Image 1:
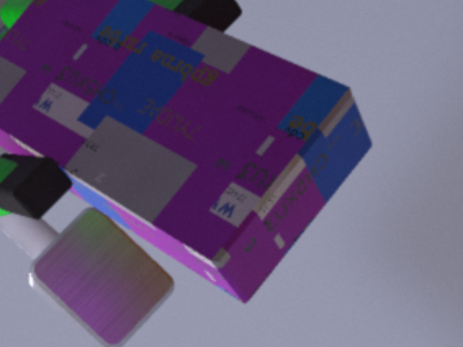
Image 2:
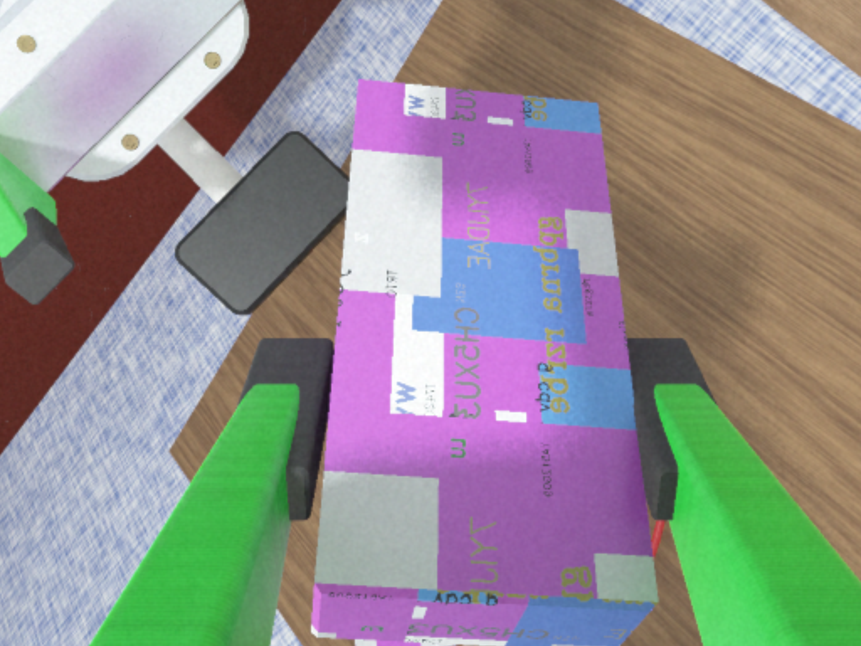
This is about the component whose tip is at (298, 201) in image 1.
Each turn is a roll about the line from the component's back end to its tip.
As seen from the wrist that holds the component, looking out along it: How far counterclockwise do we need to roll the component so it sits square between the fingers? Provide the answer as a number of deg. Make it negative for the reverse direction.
7

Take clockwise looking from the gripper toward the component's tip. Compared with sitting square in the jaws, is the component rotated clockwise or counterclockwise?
clockwise

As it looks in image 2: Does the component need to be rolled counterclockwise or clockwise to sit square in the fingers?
counterclockwise

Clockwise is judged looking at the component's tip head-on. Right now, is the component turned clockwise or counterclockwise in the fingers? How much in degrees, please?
7° counterclockwise
